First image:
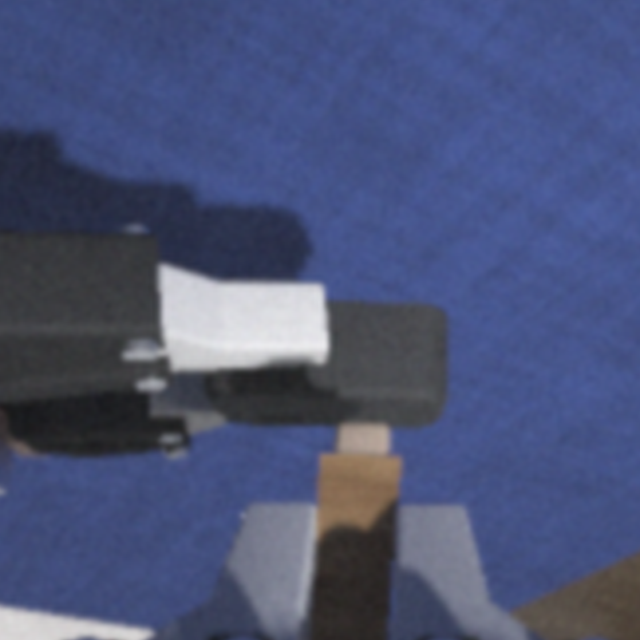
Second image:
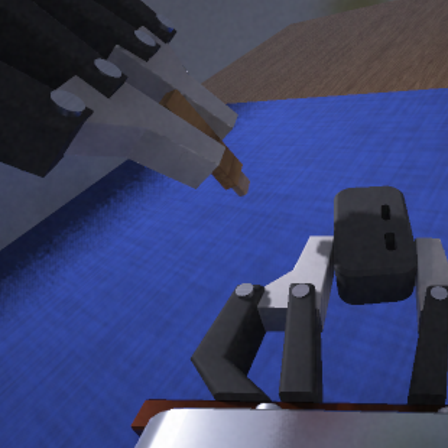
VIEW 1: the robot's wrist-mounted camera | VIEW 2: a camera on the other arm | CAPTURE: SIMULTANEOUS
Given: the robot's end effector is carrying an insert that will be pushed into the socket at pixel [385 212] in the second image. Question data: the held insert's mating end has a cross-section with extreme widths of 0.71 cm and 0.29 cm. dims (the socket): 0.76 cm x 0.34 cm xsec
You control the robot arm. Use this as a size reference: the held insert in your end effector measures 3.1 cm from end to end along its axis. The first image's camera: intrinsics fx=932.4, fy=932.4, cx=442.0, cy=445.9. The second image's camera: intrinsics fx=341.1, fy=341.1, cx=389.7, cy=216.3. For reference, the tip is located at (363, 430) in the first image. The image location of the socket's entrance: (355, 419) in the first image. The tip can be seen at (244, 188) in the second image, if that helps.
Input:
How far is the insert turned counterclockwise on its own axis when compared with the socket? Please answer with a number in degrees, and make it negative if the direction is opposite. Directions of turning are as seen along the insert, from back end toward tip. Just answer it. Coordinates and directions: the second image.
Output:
1
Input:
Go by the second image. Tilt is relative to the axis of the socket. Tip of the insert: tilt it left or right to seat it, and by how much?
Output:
Left by 20°
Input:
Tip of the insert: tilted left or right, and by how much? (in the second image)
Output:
Right by 20°
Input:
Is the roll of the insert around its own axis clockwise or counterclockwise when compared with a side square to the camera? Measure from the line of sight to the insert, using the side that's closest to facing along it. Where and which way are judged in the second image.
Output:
Clockwise
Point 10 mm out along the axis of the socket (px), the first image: (354, 474)
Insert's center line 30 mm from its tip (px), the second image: (170, 103)
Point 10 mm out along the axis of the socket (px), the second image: (386, 189)
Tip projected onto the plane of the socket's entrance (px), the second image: (254, 215)
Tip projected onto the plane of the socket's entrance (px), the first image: (364, 346)
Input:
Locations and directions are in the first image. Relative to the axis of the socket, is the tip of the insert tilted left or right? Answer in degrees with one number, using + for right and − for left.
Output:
2
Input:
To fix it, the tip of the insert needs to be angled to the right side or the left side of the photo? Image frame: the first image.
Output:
It needs to be angled to the left side.
